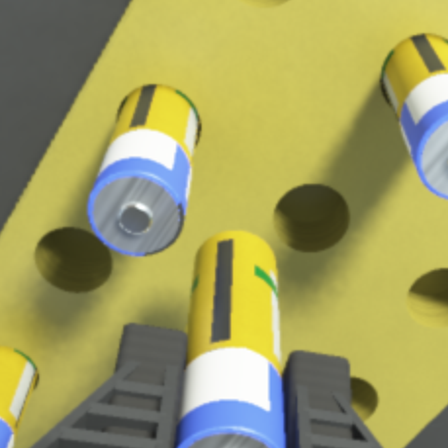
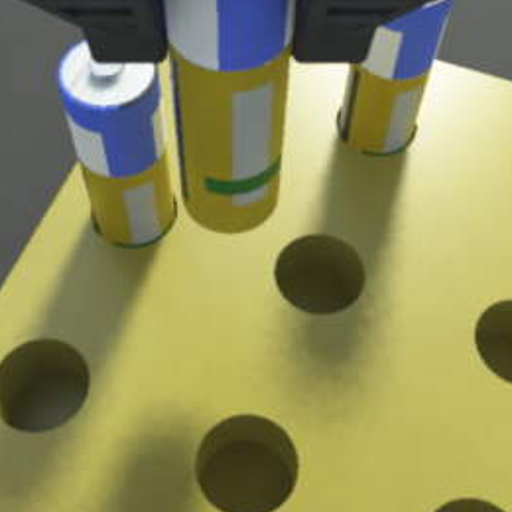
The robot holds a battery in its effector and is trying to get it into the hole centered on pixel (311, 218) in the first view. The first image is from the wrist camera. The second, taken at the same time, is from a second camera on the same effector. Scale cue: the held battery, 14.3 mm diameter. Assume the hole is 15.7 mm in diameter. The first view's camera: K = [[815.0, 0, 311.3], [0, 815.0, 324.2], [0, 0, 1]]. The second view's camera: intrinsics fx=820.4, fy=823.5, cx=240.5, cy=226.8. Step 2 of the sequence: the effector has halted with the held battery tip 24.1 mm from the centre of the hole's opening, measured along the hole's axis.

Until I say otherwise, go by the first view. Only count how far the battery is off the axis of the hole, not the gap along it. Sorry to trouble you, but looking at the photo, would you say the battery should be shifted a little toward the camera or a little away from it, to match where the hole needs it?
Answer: away

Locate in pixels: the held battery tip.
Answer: (235, 265)

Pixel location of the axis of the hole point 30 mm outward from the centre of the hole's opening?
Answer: (321, 299)

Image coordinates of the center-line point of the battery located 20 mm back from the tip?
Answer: (233, 331)

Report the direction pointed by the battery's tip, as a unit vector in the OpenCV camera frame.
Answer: [-0.06, -0.57, 0.82]

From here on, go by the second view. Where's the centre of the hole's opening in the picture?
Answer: (319, 273)

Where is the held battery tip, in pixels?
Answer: (230, 193)

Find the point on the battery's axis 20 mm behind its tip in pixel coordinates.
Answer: (229, 104)

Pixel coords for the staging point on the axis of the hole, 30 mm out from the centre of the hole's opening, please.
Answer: (339, 171)

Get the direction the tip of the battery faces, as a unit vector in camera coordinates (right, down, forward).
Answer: [-0.01, 0.52, 0.85]

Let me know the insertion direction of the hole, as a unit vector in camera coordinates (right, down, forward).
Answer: [-0.01, 0.52, 0.85]

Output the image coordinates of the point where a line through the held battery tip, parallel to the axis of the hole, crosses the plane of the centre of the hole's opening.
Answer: (230, 272)

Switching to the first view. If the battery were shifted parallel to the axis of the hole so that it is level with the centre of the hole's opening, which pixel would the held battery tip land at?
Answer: (237, 203)
